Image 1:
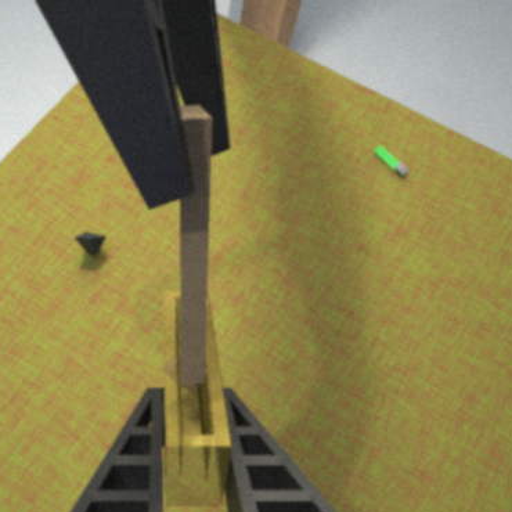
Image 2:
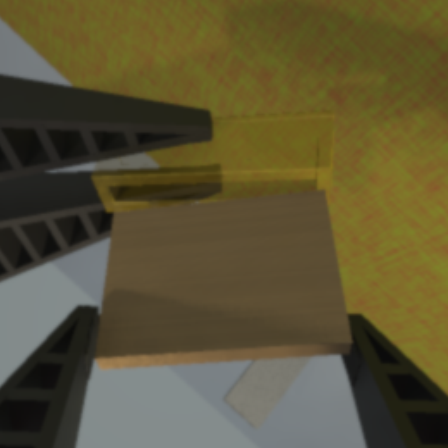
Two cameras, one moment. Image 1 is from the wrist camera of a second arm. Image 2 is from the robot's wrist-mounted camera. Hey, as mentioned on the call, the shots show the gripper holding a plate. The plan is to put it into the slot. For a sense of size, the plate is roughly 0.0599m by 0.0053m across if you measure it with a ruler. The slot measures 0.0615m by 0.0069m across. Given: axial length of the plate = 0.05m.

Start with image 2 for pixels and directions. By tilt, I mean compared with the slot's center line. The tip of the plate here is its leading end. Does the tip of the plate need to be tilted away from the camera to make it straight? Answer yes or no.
no

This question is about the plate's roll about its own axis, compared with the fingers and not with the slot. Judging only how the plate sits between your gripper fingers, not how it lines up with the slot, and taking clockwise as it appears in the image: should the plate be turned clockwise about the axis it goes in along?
Yes

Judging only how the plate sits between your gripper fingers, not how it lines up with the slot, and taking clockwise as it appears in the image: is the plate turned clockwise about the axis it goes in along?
No

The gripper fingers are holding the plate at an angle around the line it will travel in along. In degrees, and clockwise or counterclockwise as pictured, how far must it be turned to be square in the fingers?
10 degrees, clockwise

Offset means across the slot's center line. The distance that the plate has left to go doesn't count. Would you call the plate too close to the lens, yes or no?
Yes

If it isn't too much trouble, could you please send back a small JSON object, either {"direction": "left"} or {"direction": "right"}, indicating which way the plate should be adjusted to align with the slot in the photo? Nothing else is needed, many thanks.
{"direction": "left"}

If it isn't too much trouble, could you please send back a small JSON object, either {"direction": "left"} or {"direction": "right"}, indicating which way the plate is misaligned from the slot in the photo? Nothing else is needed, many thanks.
{"direction": "right"}

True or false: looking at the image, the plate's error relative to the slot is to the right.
True

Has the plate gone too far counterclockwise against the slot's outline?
No

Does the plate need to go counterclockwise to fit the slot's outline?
Yes

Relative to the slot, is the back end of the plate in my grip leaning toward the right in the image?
Yes
